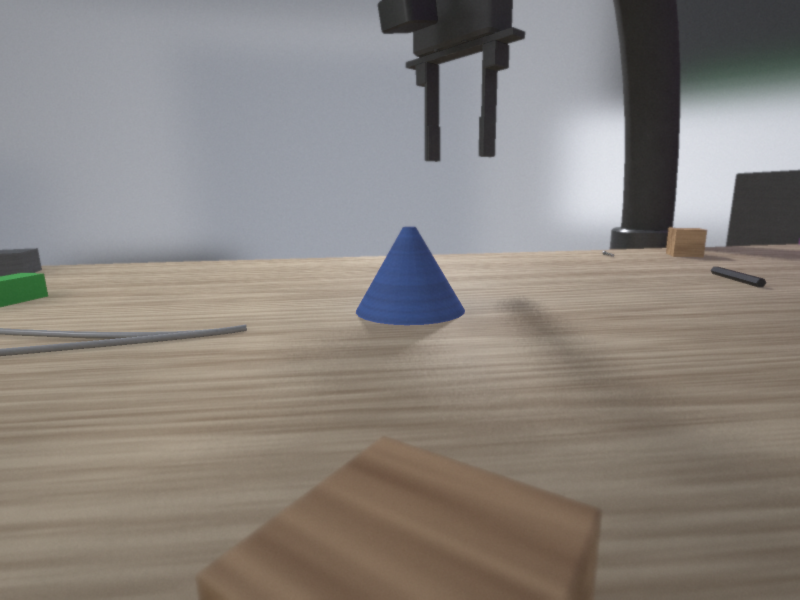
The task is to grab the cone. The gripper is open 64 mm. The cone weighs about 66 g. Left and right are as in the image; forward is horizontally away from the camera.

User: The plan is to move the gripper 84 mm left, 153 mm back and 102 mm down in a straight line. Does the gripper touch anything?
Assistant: Yes
